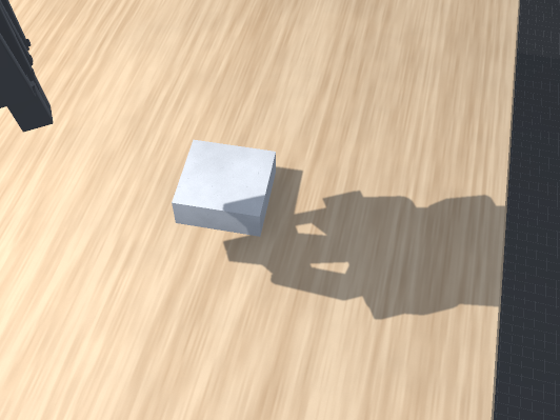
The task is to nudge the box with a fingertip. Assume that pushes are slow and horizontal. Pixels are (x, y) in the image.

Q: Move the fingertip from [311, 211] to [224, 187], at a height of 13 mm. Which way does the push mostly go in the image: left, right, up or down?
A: left

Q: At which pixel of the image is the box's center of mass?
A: [226, 187]

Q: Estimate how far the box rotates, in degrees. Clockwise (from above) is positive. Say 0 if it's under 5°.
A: 0
